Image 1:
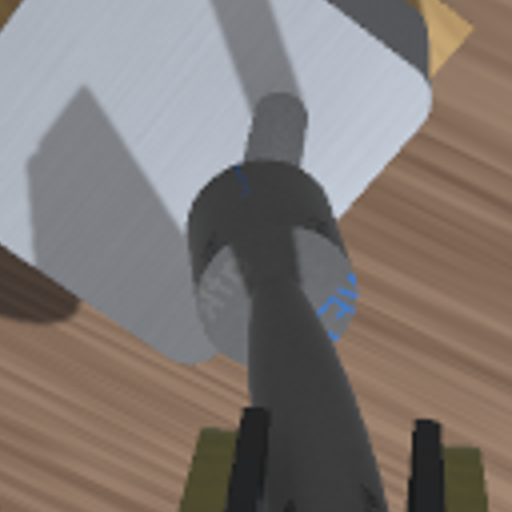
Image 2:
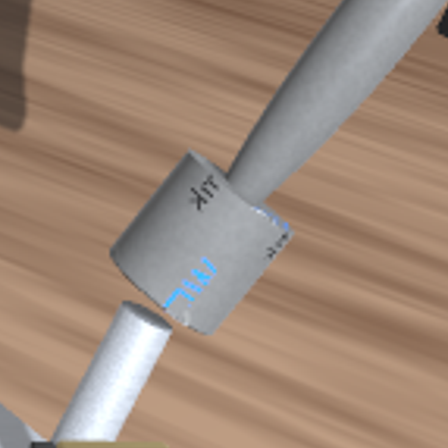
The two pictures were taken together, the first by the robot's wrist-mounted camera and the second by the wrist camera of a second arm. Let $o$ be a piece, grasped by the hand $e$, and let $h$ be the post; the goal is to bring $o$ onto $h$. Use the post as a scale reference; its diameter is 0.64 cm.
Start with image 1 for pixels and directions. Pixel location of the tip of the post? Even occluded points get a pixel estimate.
(262, 213)

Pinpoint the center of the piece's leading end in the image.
(260, 226)

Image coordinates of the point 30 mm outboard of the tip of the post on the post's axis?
(232, 375)

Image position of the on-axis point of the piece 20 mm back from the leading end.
(284, 328)

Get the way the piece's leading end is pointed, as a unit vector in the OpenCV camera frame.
[-0.14, -0.40, 0.91]

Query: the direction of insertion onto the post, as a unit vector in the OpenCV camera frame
[0.05, -0.41, 0.91]

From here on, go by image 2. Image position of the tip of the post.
(147, 315)

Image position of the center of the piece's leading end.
(159, 292)

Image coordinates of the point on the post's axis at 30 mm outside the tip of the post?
(270, 81)

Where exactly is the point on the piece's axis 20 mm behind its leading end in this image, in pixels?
(270, 154)

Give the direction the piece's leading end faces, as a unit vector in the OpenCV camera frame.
[-0.60, 0.79, 0.11]

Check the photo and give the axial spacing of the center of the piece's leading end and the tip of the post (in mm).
3.0

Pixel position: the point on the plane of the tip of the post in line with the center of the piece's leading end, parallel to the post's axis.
(147, 315)

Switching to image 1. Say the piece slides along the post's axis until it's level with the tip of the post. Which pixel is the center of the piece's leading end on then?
(262, 212)

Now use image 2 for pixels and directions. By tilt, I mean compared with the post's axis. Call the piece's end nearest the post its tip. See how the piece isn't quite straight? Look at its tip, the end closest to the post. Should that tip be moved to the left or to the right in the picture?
Right
